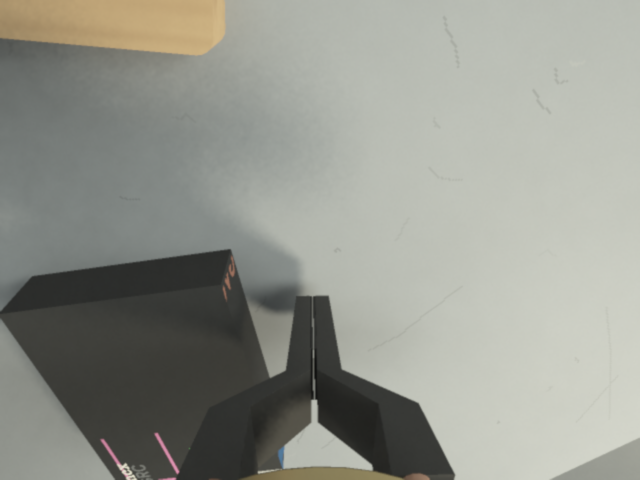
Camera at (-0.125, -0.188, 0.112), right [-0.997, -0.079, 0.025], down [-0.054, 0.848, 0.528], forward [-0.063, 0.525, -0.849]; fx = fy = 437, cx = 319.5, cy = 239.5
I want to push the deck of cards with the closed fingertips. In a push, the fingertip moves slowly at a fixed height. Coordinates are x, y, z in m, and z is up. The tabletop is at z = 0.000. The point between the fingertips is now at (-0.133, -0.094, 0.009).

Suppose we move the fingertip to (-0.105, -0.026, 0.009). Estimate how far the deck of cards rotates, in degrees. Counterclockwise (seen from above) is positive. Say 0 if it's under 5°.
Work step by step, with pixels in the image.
The push goes from (312, 321) to (228, 448).
In the image, it goes mostly down.
The center of mass is at (169, 382).
The push's line passes right of the center of mass.
Pushing down, right of the center of mass, turns it clockwise.
Answer: -26
